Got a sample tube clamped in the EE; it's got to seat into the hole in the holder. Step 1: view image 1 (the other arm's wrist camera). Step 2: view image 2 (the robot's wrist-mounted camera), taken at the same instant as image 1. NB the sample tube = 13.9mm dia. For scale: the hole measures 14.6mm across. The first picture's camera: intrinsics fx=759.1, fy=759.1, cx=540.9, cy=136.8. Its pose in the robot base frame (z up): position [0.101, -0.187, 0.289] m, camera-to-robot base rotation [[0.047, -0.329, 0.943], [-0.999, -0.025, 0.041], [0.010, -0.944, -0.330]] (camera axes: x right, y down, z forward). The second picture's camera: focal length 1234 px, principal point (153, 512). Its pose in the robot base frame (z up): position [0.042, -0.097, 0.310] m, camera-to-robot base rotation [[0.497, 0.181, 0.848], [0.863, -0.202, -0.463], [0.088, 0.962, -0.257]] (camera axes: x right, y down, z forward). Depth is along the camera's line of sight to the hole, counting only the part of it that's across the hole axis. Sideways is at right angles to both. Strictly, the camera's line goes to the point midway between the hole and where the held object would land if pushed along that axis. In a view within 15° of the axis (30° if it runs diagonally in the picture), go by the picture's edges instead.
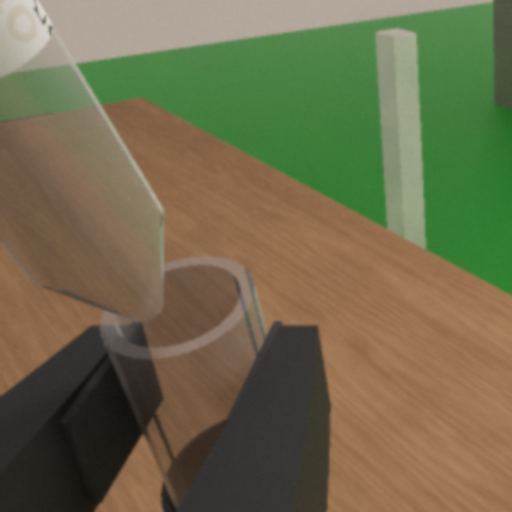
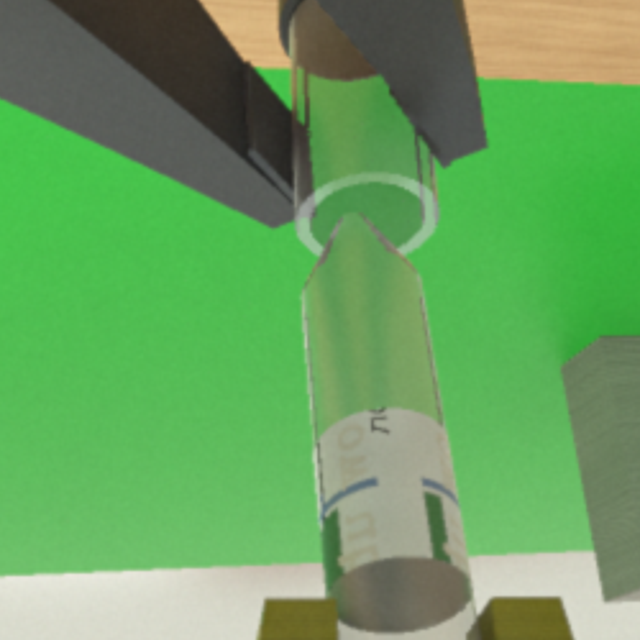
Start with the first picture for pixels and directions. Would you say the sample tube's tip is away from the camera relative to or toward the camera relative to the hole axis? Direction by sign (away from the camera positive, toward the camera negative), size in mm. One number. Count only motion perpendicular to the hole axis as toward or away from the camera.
-4.4
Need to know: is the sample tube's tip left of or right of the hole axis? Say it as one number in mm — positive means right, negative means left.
-3.4
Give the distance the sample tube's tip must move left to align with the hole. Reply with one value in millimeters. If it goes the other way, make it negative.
-3.4
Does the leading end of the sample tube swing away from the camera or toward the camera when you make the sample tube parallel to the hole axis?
Toward
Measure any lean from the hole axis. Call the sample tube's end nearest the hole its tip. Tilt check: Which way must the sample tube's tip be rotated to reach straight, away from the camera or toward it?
The tip must be rotated 3° toward the camera.
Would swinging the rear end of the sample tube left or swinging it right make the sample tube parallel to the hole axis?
Right
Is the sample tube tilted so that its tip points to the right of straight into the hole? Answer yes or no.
yes
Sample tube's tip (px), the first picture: (147, 310)
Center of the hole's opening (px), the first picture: (179, 303)
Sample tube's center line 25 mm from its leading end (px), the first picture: (32, 148)
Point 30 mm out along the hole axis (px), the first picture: (107, 93)
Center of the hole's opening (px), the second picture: (366, 220)
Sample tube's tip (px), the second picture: (352, 223)
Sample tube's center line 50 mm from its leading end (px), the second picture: (394, 565)
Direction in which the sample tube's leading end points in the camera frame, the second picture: [0.01, -0.81, 0.59]
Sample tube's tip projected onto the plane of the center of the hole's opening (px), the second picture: (350, 195)
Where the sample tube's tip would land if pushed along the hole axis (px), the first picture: (157, 336)
